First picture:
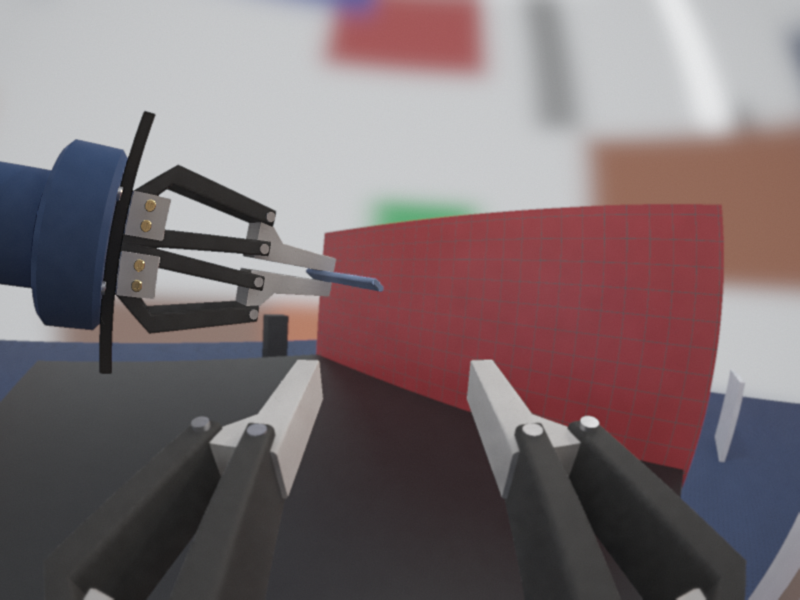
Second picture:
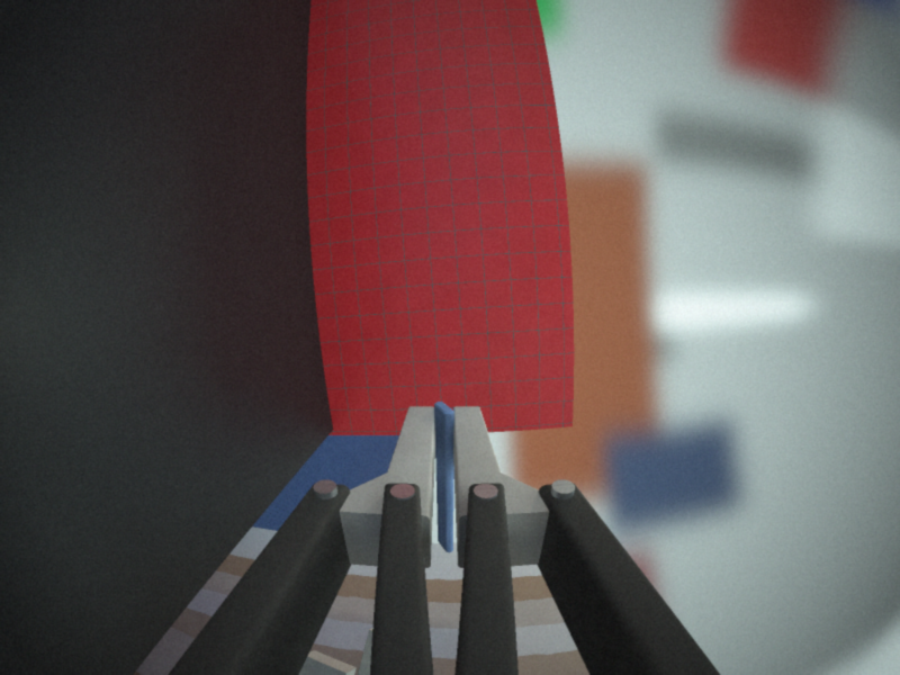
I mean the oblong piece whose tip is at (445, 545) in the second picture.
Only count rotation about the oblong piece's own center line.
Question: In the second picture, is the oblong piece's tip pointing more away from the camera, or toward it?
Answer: away
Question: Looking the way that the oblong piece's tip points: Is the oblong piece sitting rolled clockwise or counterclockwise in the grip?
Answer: counterclockwise
